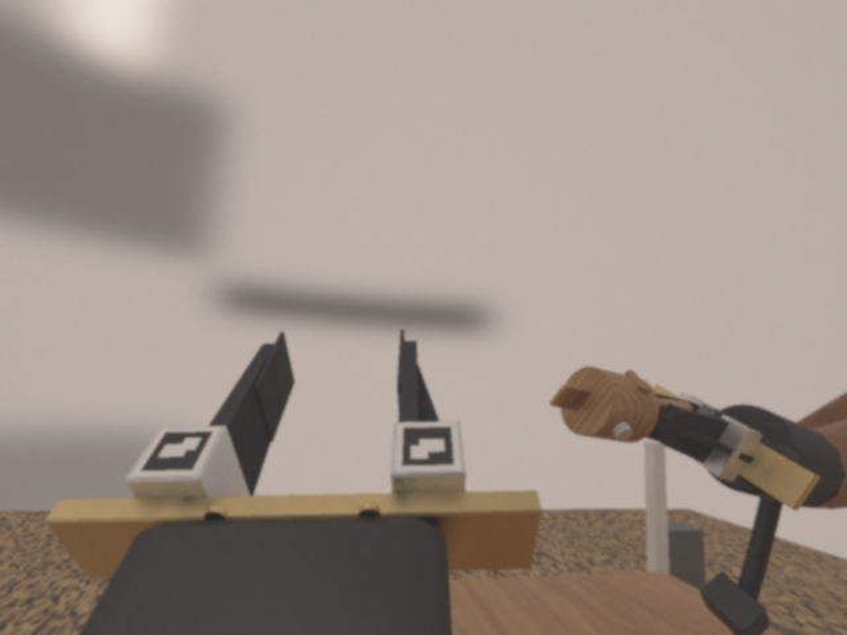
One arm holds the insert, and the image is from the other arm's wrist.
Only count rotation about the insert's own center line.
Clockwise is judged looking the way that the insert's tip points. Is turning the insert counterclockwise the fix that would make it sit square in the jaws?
No
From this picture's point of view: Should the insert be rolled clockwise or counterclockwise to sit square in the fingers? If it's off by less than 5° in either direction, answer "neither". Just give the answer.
Counterclockwise
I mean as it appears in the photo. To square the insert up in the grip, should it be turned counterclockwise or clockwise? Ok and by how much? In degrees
16° counterclockwise
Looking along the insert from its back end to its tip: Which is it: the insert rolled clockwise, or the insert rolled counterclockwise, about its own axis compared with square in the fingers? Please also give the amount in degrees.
16° counterclockwise
